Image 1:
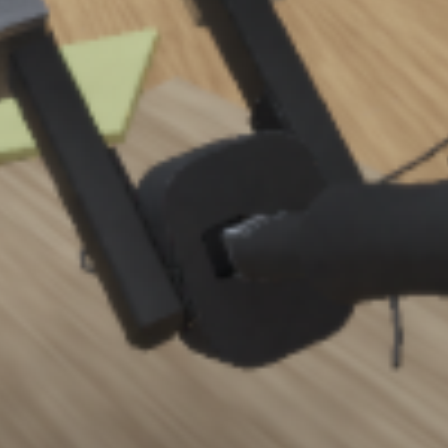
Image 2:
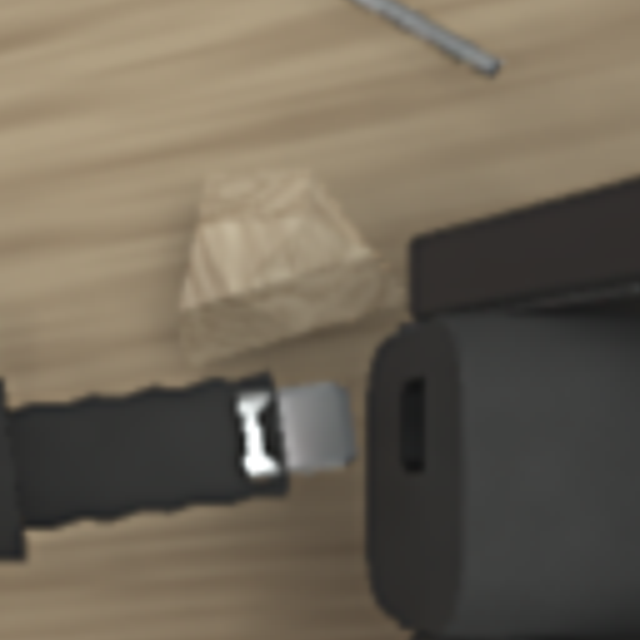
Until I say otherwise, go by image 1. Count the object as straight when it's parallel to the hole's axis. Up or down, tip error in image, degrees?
Down 3°

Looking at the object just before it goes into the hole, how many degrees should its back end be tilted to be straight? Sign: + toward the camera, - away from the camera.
+7°

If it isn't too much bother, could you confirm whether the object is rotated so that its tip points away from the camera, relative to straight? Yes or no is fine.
No

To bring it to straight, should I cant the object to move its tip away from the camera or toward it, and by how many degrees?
Tip away from the camera, 7°
